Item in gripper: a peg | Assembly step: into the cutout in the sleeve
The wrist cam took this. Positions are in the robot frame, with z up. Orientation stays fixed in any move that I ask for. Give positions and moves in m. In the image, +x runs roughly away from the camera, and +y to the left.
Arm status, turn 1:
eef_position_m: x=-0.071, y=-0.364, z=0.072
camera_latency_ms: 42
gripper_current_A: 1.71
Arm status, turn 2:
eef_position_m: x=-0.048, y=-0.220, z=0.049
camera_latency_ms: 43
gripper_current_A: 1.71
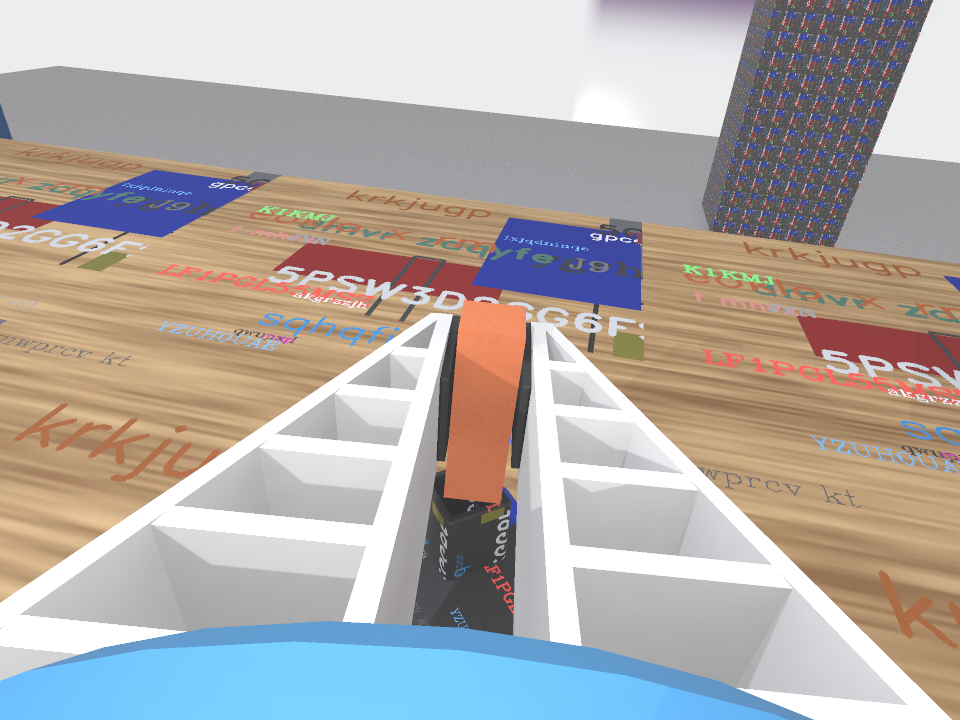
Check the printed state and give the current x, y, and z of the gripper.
x=-0.048, y=-0.220, z=0.049
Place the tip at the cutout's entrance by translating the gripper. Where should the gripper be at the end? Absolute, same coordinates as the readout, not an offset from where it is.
x=-0.048, y=-0.219, z=0.047
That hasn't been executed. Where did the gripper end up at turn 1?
x=-0.071, y=-0.364, z=0.072
